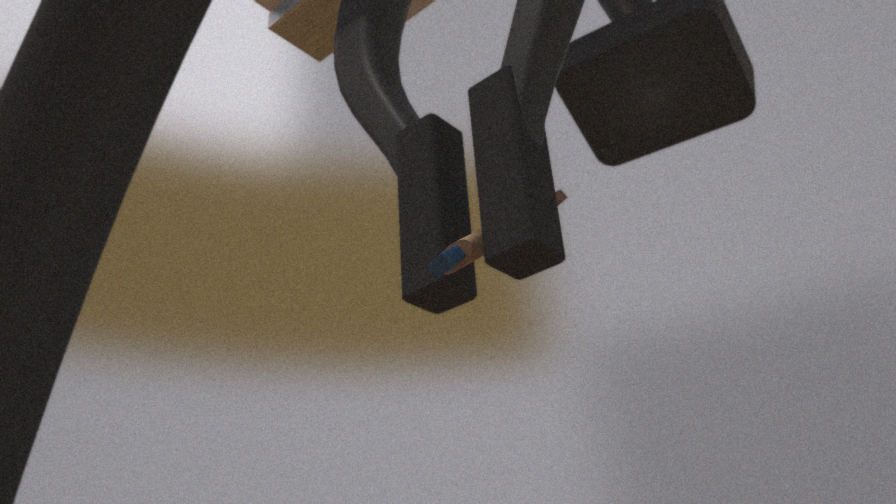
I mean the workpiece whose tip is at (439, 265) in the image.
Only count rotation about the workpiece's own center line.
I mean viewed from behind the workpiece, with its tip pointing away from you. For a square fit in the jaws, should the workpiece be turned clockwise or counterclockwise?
Counterclockwise
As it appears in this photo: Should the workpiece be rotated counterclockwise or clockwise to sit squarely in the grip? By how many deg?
Clockwise, 15 deg
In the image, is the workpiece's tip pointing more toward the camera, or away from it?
Toward
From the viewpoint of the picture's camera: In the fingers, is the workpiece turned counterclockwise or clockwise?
Counterclockwise
